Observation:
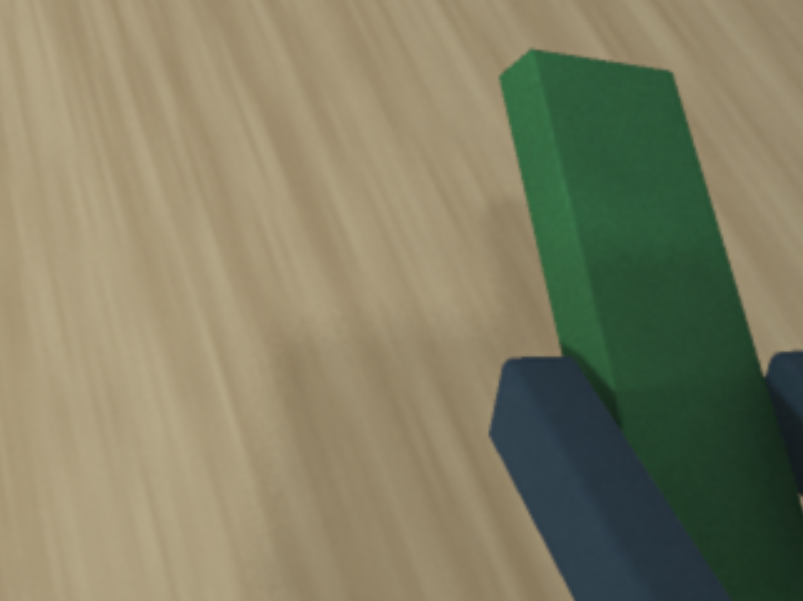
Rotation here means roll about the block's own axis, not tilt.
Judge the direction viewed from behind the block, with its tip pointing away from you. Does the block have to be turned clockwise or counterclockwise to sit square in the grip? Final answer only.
Counterclockwise
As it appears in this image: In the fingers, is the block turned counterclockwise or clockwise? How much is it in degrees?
16° clockwise
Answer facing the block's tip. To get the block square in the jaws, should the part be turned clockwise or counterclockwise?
Clockwise
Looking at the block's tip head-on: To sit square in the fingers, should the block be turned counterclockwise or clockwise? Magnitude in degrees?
16° clockwise
